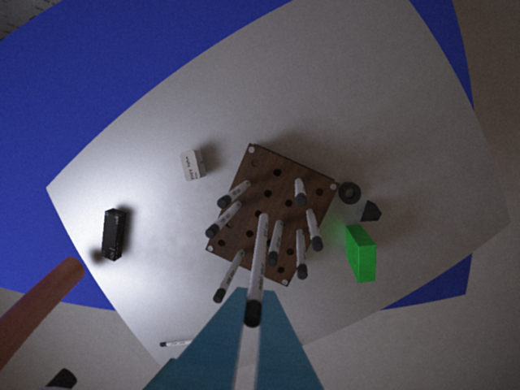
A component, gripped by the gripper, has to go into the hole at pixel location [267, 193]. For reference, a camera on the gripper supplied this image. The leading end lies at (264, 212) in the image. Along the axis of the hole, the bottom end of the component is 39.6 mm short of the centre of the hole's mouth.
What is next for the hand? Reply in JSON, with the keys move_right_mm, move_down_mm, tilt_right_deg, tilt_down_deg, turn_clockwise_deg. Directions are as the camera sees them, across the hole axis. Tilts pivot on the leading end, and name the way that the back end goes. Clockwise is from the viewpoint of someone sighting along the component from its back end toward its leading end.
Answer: {"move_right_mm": -0.5, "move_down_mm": -11.3, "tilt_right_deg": -4, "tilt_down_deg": -8, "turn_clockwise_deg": 0}

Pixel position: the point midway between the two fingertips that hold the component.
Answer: (254, 299)

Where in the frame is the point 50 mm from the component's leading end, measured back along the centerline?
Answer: (261, 237)

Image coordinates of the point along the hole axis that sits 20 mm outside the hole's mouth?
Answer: (266, 197)

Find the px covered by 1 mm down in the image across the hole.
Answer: 1.0

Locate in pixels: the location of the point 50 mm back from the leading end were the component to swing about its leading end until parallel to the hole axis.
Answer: (257, 228)

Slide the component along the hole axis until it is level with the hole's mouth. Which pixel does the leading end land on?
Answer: (268, 204)

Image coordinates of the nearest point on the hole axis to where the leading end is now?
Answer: (263, 200)
